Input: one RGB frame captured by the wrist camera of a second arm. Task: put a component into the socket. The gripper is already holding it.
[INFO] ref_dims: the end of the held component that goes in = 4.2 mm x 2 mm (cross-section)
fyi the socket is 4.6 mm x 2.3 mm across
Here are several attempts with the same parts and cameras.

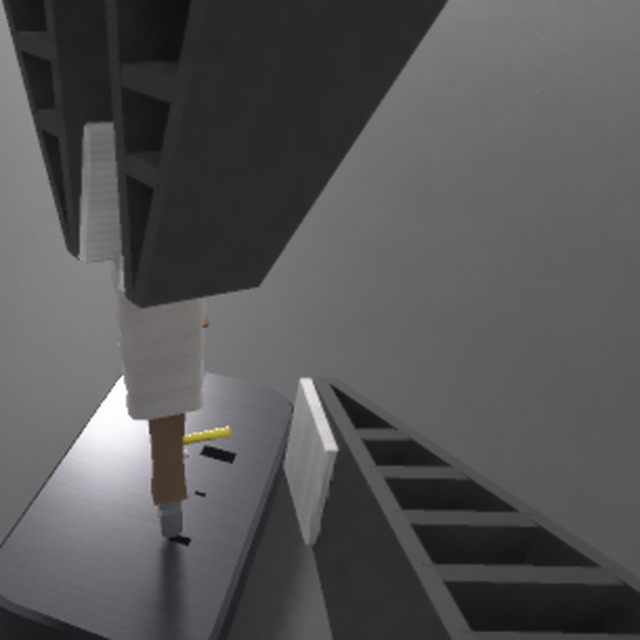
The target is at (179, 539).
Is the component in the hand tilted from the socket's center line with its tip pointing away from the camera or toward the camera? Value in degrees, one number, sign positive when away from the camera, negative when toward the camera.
14
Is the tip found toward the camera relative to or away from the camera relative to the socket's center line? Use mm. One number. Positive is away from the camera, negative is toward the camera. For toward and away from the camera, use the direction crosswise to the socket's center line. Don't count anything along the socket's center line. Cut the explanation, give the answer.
0

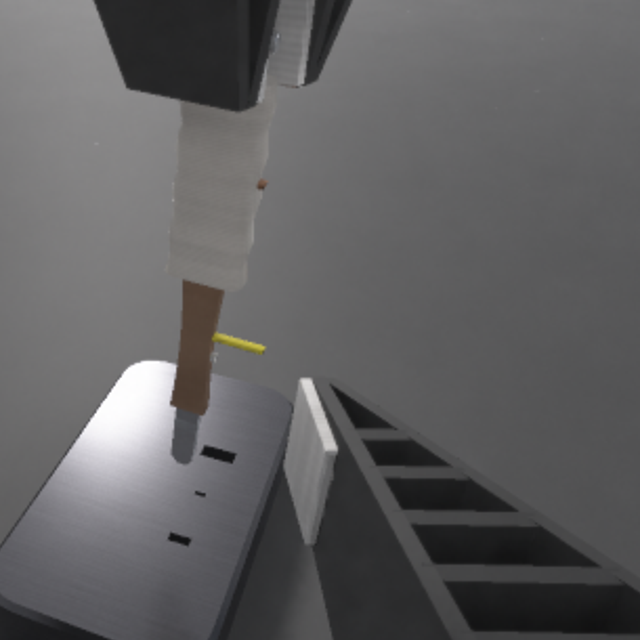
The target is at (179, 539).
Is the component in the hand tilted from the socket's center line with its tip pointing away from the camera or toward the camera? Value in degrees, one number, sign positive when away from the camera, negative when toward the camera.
5
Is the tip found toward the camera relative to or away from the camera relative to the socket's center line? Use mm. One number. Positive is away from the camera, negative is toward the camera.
4

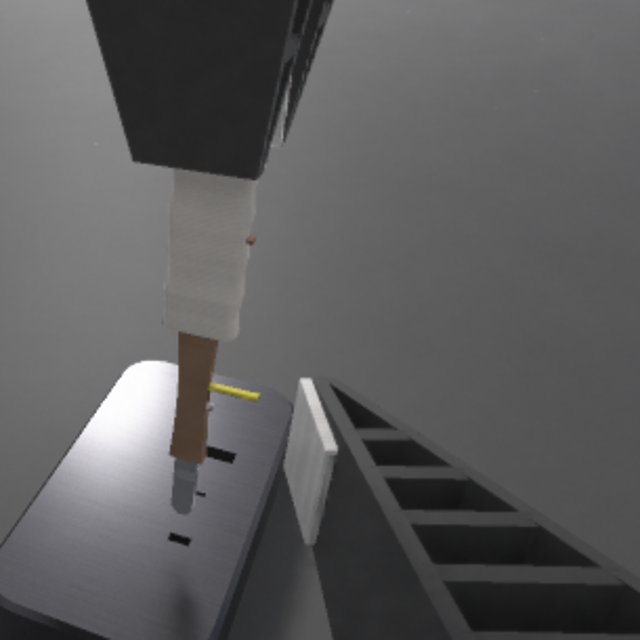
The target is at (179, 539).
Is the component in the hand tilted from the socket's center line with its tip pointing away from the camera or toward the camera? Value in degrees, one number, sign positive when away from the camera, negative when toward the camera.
0
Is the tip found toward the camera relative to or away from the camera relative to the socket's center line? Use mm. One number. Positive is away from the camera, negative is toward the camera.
0

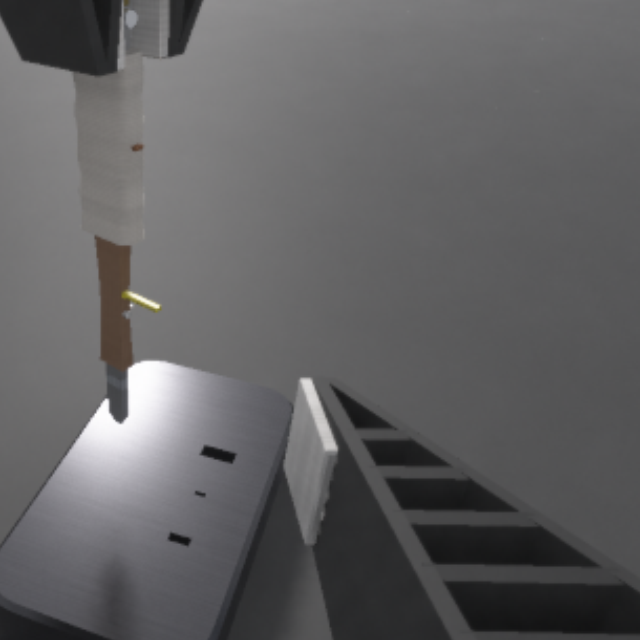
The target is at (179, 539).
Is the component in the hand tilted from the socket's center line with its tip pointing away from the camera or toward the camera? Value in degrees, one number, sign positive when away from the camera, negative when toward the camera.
1
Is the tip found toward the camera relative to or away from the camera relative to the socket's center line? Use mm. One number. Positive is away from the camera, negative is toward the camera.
17

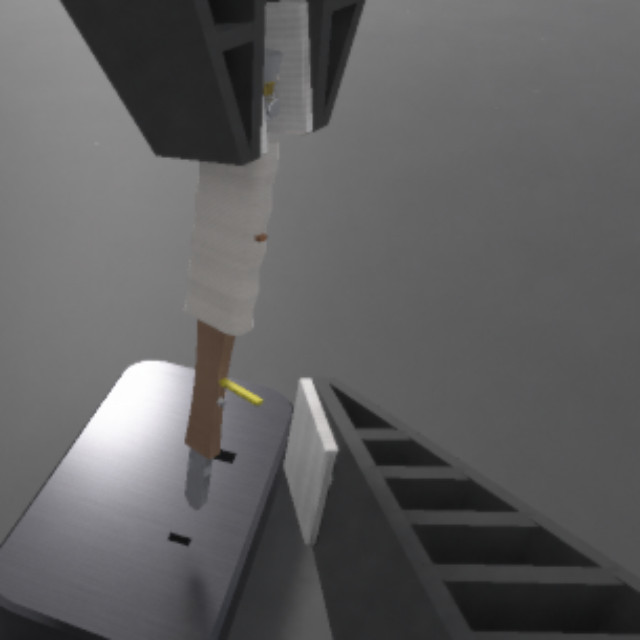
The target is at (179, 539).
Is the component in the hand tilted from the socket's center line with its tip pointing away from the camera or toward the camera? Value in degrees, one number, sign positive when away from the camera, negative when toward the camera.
-2
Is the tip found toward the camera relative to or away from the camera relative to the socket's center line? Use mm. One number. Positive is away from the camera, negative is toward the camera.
3

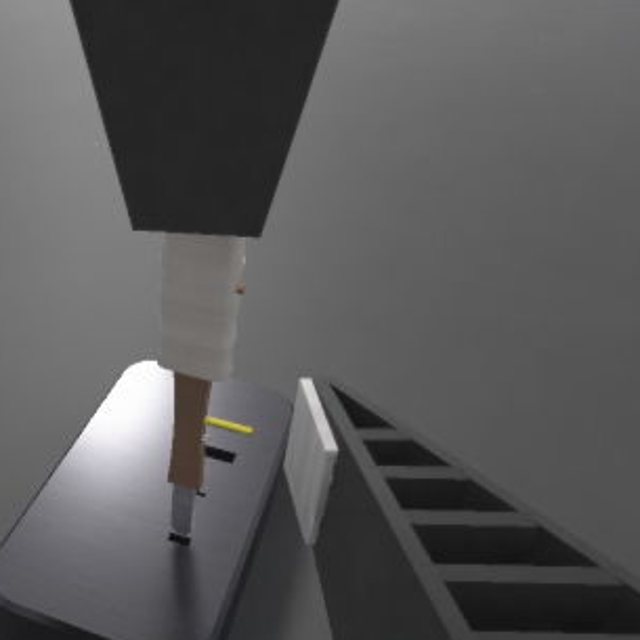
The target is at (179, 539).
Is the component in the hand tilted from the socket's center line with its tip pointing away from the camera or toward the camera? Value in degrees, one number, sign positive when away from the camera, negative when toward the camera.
3
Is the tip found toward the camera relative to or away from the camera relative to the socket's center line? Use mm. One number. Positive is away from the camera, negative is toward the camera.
1

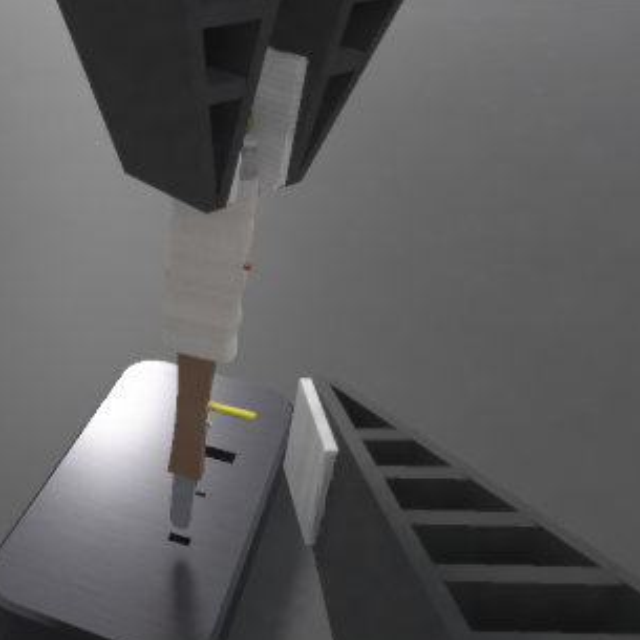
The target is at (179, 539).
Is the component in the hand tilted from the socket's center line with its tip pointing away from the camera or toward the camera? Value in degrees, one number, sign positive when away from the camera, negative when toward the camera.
0
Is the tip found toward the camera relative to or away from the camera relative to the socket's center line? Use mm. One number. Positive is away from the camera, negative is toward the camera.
0
